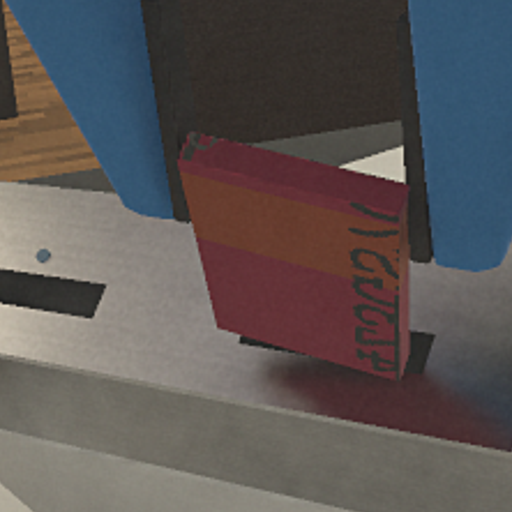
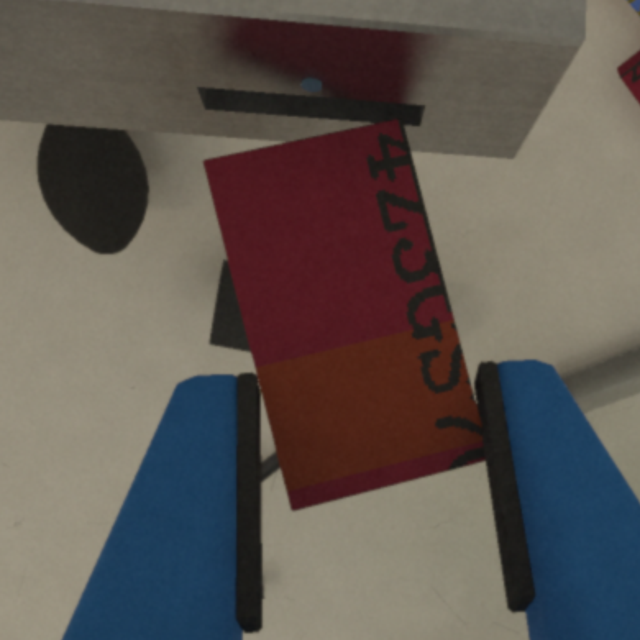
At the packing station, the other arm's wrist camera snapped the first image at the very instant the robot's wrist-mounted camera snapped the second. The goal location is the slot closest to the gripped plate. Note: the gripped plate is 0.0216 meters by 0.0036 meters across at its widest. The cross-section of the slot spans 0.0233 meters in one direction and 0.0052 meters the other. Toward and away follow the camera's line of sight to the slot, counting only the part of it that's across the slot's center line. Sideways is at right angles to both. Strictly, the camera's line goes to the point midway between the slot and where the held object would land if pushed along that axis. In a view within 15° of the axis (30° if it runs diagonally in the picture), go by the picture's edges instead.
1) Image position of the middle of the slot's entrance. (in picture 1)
(333, 339)
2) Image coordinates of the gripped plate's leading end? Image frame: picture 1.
(311, 341)
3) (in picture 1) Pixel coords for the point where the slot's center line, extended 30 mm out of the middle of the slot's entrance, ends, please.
(240, 199)
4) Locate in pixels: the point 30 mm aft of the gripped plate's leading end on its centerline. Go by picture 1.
(295, 213)
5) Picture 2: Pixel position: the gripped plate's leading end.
(304, 144)
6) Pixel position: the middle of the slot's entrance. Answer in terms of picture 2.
(313, 107)
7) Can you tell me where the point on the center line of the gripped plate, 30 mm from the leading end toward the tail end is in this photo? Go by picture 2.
(372, 413)
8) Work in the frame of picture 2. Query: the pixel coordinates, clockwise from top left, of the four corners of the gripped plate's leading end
(202, 159), (401, 116), (399, 130), (207, 172)
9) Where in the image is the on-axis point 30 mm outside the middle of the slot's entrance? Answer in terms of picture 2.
(300, 390)
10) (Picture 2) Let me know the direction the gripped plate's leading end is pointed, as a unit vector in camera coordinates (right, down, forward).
[-0.25, -0.97, 0.02]
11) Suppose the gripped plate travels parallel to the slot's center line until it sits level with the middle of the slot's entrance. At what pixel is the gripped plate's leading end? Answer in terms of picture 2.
(305, 115)
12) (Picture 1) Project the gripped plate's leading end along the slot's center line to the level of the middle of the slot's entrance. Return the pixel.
(320, 354)
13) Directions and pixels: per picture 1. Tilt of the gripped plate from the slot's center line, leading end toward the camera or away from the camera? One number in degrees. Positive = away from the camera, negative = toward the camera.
12
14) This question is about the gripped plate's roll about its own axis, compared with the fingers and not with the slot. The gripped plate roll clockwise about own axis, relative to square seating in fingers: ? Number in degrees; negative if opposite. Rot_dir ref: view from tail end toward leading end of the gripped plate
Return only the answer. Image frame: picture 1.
0
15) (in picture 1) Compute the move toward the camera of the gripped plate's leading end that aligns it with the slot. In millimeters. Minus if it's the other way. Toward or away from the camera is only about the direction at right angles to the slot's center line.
-0.8
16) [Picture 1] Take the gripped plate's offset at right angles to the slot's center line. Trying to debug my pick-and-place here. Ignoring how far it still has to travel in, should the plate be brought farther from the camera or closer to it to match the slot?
Farther
